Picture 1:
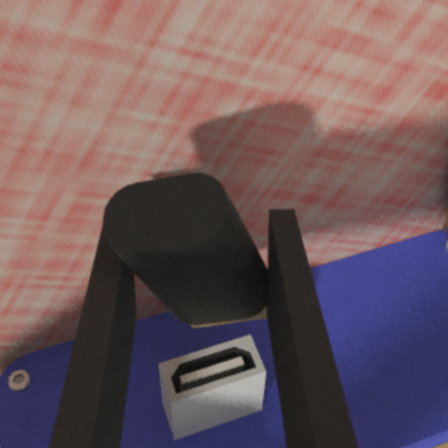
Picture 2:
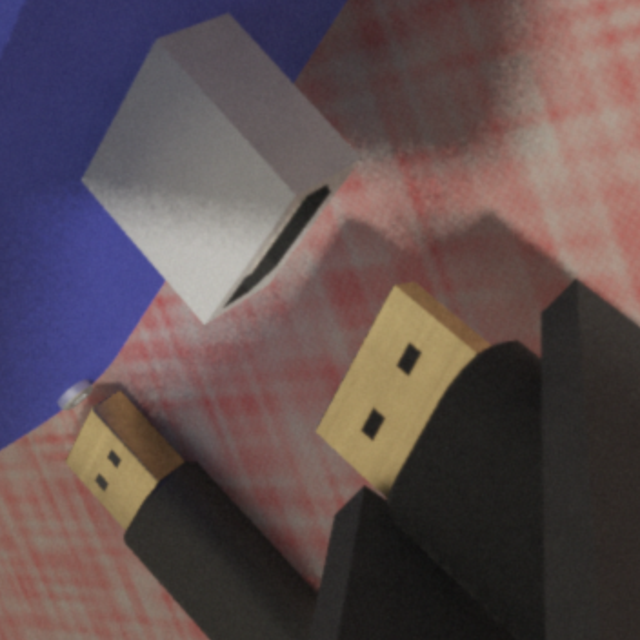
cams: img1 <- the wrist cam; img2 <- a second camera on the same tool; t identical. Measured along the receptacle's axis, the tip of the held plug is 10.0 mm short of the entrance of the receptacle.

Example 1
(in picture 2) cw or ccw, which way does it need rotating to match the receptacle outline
ccw
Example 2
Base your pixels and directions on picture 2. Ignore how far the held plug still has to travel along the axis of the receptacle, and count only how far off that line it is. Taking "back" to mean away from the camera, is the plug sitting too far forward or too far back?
too far back
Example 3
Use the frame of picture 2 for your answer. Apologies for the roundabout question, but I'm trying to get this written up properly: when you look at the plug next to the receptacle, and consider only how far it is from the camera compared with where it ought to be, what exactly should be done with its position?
Move it closer to the camera
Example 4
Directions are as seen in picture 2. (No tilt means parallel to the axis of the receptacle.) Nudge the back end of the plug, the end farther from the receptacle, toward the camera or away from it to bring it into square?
Away from it
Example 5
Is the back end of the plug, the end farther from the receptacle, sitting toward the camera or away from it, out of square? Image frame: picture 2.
Toward the camera
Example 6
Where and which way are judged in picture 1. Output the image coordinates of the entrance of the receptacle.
(212, 367)
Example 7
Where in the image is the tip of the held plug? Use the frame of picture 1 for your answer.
(233, 310)
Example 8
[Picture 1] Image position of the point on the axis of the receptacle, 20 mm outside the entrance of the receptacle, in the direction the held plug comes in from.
(212, 306)
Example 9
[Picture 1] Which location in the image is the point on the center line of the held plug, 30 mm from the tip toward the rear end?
(183, 239)
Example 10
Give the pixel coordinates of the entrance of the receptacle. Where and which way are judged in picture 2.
(281, 243)
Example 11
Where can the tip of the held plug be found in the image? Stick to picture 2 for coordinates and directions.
(369, 353)
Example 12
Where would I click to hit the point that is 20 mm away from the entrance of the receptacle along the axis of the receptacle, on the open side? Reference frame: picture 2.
(459, 445)
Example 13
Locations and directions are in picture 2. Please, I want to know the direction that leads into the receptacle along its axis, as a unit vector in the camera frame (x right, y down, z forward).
[-0.68, -0.71, 0.18]
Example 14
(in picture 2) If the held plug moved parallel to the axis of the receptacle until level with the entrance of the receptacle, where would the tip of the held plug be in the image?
(287, 260)
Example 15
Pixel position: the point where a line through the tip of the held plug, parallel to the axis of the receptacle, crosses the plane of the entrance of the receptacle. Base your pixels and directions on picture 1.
(232, 339)
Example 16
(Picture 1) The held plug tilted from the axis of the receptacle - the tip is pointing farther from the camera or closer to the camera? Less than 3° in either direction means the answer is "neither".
farther
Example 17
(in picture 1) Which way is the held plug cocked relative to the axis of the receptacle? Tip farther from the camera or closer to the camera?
farther
